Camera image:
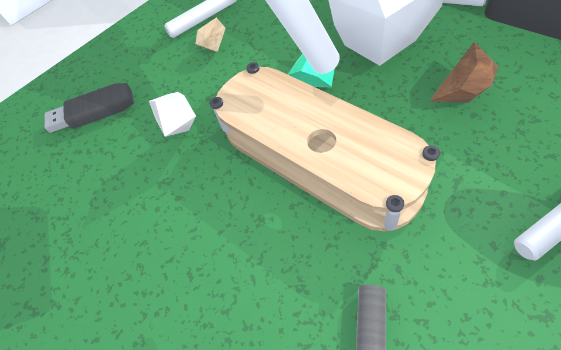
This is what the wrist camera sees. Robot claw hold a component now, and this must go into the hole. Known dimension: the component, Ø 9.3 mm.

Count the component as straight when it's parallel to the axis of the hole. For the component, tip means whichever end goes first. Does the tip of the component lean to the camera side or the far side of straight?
It leans to the far side, by 12°.

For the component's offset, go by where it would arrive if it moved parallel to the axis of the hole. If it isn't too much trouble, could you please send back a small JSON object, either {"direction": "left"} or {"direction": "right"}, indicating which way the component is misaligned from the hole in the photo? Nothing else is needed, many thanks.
{"direction": "right"}

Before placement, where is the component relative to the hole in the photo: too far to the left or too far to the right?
It's too far to the right.

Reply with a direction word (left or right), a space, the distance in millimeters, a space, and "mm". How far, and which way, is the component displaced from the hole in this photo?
right 4.3 mm

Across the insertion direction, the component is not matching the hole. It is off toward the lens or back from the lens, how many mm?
Back from the lens, 4.1 mm.

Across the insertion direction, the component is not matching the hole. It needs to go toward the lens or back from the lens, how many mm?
Toward the lens, 4.1 mm.

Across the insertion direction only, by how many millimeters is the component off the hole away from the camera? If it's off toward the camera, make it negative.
+4.1 mm

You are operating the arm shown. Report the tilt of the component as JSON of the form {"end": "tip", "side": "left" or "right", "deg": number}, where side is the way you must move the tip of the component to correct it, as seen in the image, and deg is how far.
{"end": "tip", "side": "left", "deg": 18}

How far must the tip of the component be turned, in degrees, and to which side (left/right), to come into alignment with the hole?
18 degrees, left
